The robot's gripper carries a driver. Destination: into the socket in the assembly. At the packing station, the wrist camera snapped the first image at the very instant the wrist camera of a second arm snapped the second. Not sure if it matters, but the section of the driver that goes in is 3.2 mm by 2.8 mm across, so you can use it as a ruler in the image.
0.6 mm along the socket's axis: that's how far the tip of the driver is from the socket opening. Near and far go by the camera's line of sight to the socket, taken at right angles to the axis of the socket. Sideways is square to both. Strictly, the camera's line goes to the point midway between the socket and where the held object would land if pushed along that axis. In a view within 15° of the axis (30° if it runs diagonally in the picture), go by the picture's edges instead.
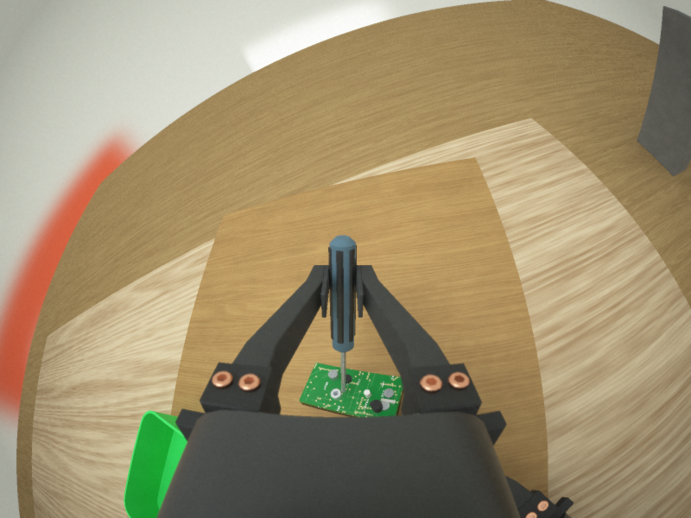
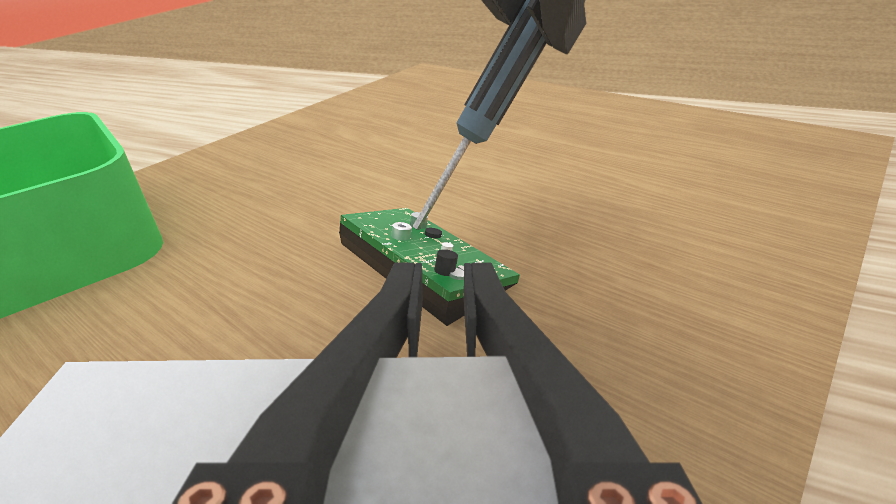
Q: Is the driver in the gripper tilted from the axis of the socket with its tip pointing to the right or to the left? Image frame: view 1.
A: Left
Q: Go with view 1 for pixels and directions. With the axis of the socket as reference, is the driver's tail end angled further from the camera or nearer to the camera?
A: Further
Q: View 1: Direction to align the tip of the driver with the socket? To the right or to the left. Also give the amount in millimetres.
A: Left, 5.5 mm
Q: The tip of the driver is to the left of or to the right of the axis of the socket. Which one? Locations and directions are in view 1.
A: Right
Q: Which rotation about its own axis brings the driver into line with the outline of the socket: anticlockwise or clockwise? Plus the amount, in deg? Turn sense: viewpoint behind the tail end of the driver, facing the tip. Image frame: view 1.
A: Can't tell exactly from this view: probably between 46.0° clockwise and 14.0° anticlockwise. I'd look again from closer, or from another side.
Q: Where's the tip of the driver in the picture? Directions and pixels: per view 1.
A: (343, 391)
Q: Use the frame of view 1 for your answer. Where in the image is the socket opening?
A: (335, 393)
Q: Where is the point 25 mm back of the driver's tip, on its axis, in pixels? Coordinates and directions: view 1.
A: (343, 366)
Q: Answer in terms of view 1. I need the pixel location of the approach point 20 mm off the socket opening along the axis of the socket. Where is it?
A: (327, 381)
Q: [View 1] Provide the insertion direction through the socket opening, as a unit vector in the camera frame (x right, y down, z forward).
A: [0.25, 0.75, 0.61]
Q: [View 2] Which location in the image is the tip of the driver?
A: (415, 228)
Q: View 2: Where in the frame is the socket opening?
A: (402, 225)
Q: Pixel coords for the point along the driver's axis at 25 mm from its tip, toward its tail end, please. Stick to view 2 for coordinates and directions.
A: (447, 173)
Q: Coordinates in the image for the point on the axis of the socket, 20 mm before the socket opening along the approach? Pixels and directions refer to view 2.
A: (409, 177)
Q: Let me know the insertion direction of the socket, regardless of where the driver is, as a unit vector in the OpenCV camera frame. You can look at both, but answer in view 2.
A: [-0.17, 0.90, 0.39]
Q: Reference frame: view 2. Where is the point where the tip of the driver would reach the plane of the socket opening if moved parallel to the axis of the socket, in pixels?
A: (415, 229)
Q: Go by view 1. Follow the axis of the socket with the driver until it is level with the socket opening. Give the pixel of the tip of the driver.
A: (343, 391)
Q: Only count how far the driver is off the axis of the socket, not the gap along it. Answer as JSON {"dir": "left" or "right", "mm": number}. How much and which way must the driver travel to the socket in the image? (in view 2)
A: {"dir": "left", "mm": 5.4}
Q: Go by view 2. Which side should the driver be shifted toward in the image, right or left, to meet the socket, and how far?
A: Left, 5.4 mm
